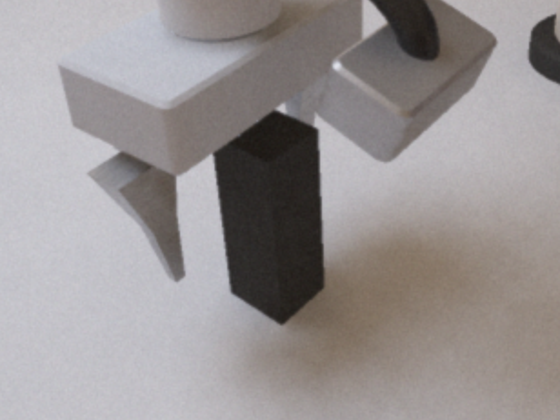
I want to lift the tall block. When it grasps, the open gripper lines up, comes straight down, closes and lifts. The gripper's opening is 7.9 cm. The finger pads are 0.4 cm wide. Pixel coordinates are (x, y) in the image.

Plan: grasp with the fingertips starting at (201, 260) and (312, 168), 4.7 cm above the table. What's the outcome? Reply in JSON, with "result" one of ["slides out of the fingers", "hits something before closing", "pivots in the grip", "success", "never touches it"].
{"result": "success"}
